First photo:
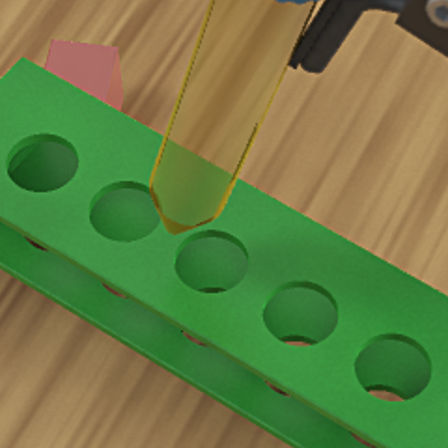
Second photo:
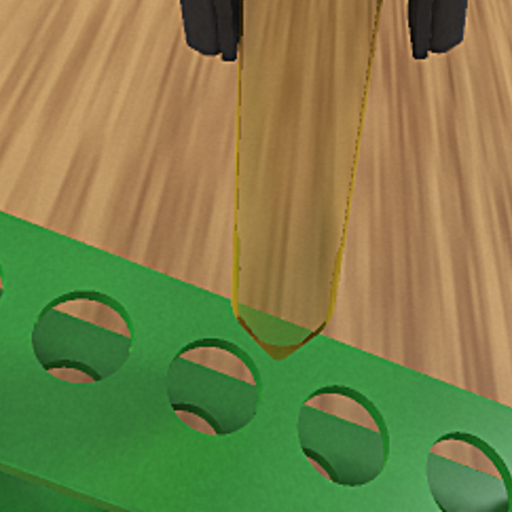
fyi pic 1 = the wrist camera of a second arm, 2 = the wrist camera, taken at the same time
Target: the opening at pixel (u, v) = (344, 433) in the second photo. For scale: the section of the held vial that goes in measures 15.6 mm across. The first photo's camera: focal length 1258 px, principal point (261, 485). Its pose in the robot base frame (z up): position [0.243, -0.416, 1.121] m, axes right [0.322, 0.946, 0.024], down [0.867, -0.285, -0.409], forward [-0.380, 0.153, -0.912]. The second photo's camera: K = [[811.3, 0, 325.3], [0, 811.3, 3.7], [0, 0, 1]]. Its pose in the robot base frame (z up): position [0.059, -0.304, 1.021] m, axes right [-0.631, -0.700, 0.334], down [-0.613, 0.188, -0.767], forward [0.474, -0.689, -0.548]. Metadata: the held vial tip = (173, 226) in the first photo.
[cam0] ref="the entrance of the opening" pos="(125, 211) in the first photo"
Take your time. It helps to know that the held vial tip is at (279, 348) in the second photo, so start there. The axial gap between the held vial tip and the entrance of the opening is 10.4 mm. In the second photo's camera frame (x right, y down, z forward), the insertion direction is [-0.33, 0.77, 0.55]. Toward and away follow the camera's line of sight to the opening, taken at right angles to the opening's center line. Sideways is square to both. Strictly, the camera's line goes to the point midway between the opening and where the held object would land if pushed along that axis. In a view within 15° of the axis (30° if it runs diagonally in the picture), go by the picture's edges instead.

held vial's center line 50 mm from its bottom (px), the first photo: (231, 79)
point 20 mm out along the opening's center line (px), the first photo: (118, 151)
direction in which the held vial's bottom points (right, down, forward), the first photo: [-0.26, 0.31, 0.91]
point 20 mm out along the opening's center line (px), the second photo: (389, 370)
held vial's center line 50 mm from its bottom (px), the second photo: (299, 127)
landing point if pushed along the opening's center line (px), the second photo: (260, 382)
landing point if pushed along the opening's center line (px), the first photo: (175, 255)

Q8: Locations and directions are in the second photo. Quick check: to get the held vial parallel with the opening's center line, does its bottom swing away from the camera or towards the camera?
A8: towards

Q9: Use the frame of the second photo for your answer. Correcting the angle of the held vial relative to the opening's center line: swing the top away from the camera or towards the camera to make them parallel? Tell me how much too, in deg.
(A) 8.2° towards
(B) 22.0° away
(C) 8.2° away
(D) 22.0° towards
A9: C

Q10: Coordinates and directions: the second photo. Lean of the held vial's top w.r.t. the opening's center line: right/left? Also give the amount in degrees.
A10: left, 12.2°

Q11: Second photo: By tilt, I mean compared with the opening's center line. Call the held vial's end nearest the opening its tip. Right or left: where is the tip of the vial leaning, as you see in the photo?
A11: right

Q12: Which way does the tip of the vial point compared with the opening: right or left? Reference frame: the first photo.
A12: Left

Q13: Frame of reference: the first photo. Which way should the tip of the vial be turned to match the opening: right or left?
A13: Right

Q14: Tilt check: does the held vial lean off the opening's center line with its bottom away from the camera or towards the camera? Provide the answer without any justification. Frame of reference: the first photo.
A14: away

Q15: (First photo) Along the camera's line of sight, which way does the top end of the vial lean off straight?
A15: Toward the camera
